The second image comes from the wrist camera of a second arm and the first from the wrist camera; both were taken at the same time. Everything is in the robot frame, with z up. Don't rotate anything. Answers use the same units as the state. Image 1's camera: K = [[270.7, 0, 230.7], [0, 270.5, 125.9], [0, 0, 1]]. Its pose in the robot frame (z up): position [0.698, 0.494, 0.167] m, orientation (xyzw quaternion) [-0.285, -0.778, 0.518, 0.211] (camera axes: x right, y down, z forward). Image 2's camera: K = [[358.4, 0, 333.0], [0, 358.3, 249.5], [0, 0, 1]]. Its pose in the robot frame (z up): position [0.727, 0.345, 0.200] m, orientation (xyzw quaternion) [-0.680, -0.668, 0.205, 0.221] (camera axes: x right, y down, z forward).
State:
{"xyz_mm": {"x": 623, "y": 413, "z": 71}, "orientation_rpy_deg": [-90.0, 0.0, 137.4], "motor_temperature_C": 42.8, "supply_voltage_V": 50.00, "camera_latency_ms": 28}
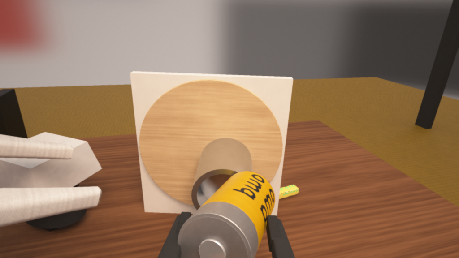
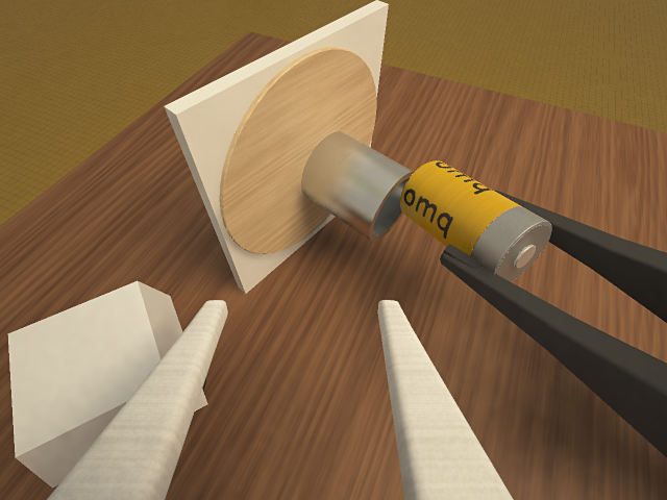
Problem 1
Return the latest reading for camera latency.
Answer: 28 ms
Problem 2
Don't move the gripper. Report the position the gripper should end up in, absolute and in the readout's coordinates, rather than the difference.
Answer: {"x": 623, "y": 413, "z": 71}
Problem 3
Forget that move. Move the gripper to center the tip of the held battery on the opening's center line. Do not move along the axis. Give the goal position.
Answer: {"x": 635, "y": 402, "z": 65}
